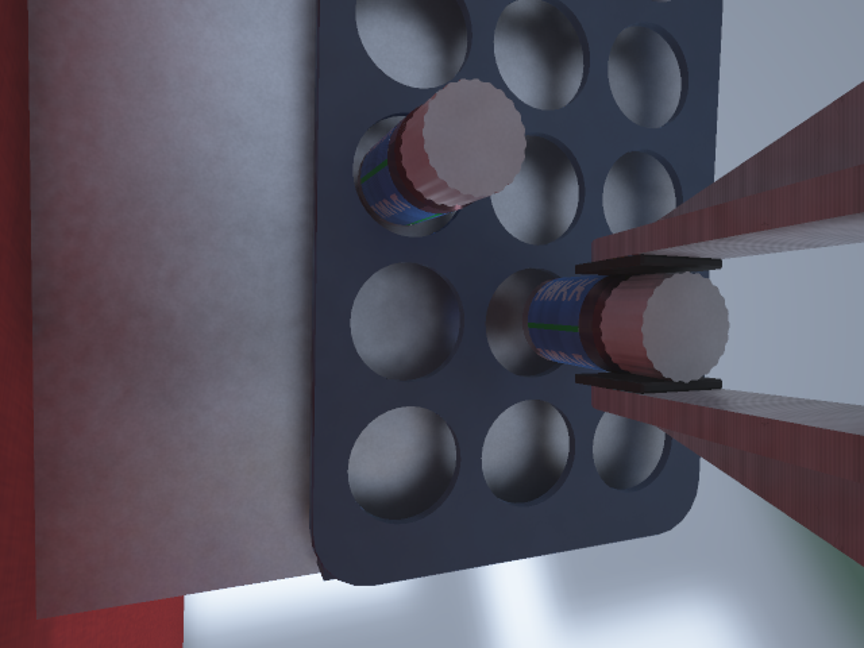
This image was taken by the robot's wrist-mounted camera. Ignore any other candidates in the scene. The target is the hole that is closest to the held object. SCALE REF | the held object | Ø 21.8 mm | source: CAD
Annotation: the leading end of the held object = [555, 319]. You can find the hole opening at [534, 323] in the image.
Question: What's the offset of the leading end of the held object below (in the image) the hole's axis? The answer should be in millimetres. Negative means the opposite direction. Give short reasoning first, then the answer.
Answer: Leading end at [555, 319], hole at [534, 323]
Gap along the axis ≈ 0.9 mm
Pushed straight in, it lands at [553, 319]
Its miss has a component of 5.3 px toward the top of the picture
Scale that way ≈ 3.78 px/mm
Offset = 5.3 / 3.78 = 1.4 mm
So: -1.4
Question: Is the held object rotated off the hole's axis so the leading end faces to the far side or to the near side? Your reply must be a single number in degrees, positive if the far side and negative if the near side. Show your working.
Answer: If it were straight, the held object would be seen about 34° from end-on
It's seen about 32° from end-on
Its back end leans 34 - 32 = 2° to the near side, so its leading end points to the far side
So: 2
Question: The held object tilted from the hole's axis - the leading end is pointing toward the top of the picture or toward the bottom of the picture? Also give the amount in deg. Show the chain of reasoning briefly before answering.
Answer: Leading end at [555, 319]
30 mm back along its center line: [630, 324]
If it were straight, that would be at [636, 326]
The difference has a component of 1.9 px toward the top of the picture
At about 4.68 px/mm, that's 1.9 / 4.68 = 0.4 mm
Its back end leans asin(0.4 / 30) = 1° that way, so its leading end points toward the bottom of the picture
So: 1 degree down
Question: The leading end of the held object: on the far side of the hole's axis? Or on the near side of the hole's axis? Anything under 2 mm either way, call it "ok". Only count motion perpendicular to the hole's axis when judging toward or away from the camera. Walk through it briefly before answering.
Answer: Leading end at [555, 319], hole at [534, 323]
Gap along the axis ≈ 0.9 mm
Pushed straight in, it lands at [553, 319]
Its miss has a component of 18.0 px to the far side
Scale that way ≈ 3.22 px/mm
Offset = 18.0 / 3.22 = 5.6 mm
So: far side
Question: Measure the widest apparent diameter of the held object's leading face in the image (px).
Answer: 67
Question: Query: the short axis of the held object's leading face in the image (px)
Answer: 58
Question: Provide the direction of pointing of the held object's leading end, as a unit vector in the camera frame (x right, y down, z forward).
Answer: [-0.33, -0.04, 0.94]
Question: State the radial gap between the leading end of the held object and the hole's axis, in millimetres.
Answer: 5.8
